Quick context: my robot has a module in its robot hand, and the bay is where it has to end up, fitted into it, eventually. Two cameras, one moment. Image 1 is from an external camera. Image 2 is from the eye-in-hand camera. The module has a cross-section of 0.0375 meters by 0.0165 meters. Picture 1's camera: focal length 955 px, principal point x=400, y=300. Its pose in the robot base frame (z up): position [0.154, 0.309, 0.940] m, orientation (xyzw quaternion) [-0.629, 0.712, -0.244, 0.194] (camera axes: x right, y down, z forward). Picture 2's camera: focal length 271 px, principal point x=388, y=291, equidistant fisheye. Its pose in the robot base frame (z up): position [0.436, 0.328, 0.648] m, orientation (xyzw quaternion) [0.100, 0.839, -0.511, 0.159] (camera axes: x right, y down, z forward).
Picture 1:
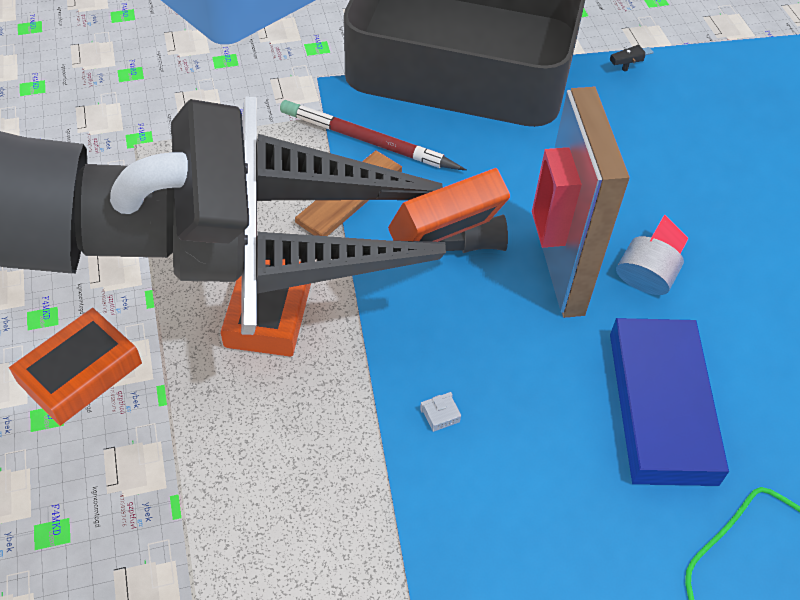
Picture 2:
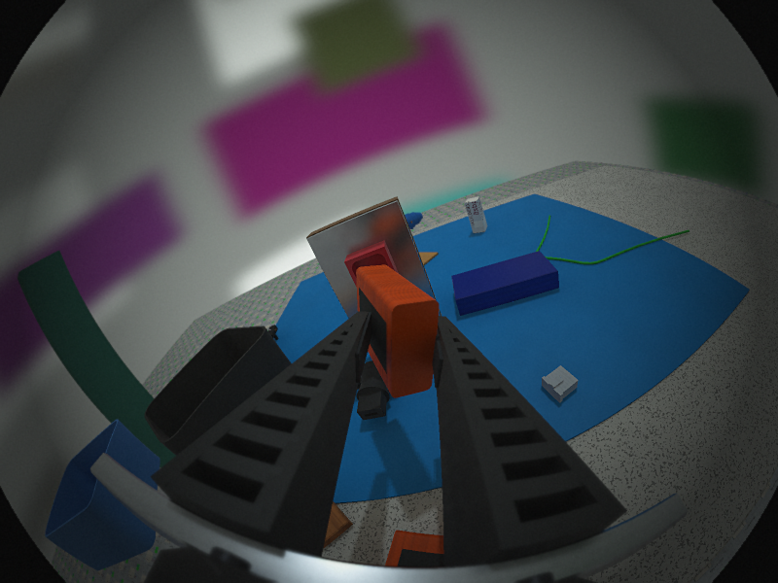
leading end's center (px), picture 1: x=491, y=195
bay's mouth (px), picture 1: x=543, y=199
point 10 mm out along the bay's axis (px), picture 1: x=524, y=201
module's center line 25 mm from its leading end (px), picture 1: x=448, y=212
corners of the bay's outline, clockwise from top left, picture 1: x=545, y=155, x=554, y=186, x=541, y=241, x=533, y=211
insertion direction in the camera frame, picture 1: [0.99, -0.09, 0.10]
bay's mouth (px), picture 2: x=379, y=287
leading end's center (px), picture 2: x=373, y=302
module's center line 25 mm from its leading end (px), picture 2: x=389, y=322
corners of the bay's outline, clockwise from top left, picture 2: x=349, y=264, x=382, y=251, x=407, y=309, x=377, y=320
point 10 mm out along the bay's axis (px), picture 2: x=378, y=295
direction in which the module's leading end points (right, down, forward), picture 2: [-0.33, -0.31, 0.89]
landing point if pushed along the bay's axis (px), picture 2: x=375, y=279
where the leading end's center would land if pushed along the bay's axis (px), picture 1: x=545, y=191
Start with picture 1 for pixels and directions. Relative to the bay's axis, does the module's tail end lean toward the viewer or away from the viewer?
toward
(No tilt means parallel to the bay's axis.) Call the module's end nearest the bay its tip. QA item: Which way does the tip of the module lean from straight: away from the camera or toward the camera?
The tip leans 14° away from the camera.
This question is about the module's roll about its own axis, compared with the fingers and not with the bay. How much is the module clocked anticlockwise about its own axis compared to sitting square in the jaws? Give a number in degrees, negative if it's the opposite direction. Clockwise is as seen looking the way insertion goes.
2
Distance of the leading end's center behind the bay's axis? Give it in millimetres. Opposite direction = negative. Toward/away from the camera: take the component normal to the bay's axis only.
-4.6
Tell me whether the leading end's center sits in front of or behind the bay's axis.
in front
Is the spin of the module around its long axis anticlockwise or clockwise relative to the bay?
clockwise
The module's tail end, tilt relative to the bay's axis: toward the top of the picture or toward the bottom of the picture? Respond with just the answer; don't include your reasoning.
down
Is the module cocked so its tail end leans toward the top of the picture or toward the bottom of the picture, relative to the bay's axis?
down
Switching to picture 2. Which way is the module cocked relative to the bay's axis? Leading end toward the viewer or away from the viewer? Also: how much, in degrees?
away, 10°
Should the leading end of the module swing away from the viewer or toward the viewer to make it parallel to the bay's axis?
toward
